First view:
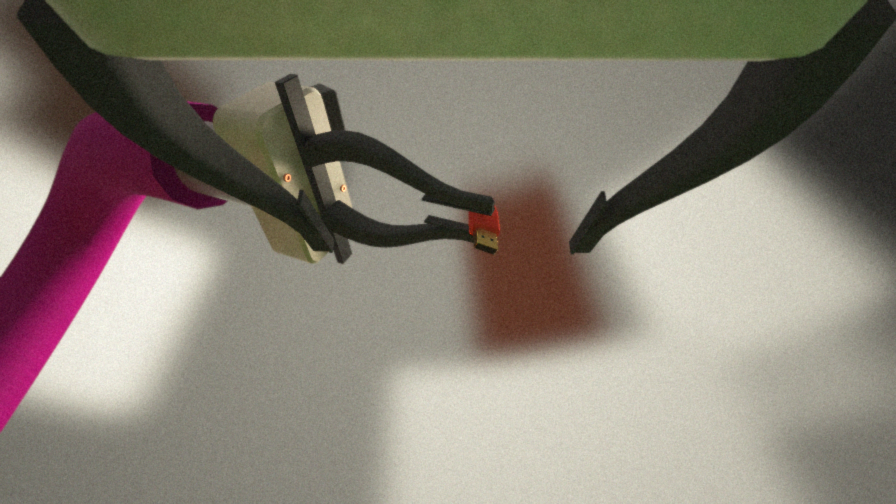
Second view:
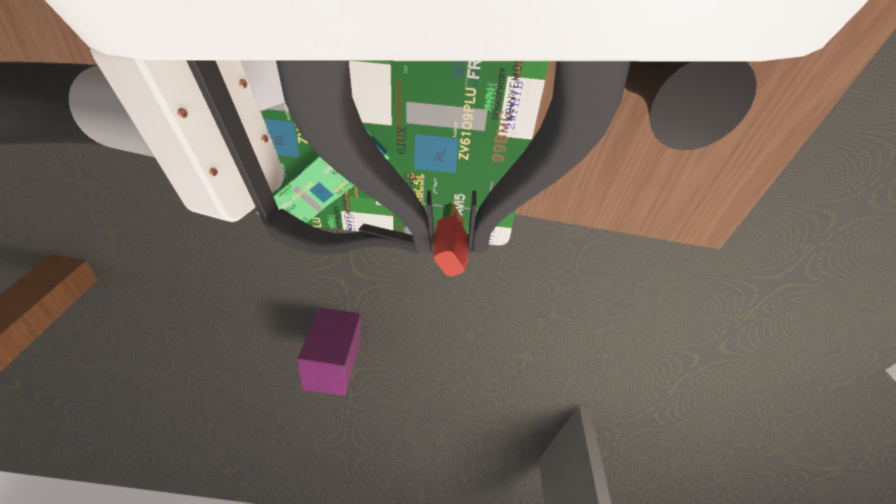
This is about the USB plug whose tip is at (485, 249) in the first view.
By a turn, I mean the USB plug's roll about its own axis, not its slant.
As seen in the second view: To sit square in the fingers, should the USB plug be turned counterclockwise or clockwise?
Clockwise
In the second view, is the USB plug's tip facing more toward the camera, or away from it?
Away
